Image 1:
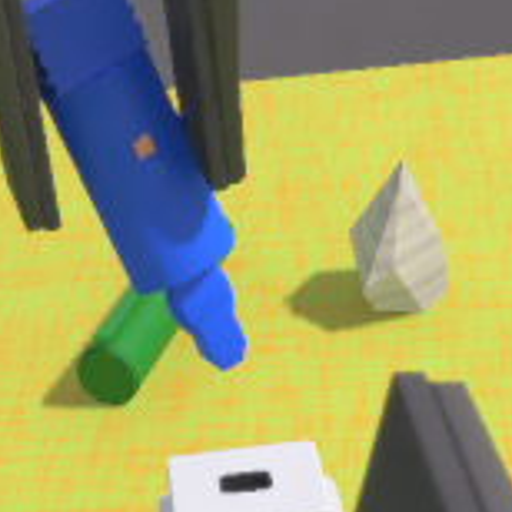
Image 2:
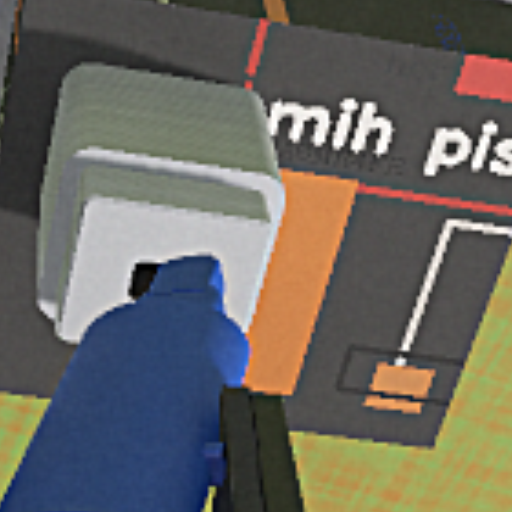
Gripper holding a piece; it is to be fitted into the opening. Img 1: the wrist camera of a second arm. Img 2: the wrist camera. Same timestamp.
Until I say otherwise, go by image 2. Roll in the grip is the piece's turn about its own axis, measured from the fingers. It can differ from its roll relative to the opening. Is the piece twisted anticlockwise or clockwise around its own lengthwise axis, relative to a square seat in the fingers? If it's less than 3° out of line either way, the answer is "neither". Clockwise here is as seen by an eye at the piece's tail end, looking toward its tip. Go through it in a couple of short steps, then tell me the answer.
Across its tip, its midline runs from x=181, y=266 to x=214, y=263
Square in the fingers, that would run from x=180, y=263 to x=214, y=267
So it's rolled about 14° anticlockwise
Answer: Anticlockwise
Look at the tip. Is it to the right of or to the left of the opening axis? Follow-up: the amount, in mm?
Right, 3.7 mm
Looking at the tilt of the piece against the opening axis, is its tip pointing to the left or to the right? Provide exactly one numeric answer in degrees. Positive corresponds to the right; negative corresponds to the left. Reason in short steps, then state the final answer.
Tip at x=197, y=265
30 mm back along its center line: x=126, y=444
If it were straight, that would be at x=225, y=473
The difference has a component of 95.0 px to the left
At about 12.77 px/mm, that's 95.0 / 12.77 = 7.4 mm
Its tail end leans asin(7.4 / 30) = 14° that way, so its tip points to the right
Answer: 14
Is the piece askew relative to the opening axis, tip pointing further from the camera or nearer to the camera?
Further
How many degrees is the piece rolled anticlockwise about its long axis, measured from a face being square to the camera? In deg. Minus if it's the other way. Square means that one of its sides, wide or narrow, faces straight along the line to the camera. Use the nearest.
30
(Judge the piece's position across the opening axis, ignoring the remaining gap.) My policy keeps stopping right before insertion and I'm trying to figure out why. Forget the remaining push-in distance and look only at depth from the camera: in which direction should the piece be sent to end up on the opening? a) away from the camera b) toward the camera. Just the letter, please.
a
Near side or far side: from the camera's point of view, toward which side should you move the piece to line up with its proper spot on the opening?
Far side
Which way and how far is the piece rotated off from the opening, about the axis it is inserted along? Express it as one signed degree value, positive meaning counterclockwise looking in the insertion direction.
+24°
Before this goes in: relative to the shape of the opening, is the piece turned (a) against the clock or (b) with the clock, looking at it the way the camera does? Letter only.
a
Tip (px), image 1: x=230, y=363
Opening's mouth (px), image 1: x=245, y=481
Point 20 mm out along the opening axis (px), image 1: x=226, y=347
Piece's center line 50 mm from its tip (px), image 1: x=77, y=37
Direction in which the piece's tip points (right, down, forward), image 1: [0.45, 0.85, 0.29]
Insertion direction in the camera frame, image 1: [0.20, 0.91, 0.36]
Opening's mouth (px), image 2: x=163, y=284
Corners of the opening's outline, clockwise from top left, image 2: x=137, y=261, x=197, y=270, x=188, y=306, x=128, y=297
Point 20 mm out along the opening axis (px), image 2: x=174, y=402
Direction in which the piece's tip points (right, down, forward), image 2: [0.21, -0.46, 0.86]
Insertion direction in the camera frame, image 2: [-0.05, -0.54, 0.84]
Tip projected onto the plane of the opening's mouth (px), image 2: x=189, y=200
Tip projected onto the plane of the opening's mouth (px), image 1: x=241, y=441
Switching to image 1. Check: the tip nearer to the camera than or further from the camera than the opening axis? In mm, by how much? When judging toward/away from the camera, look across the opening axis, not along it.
Further, 10.5 mm
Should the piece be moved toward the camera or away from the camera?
toward the camera
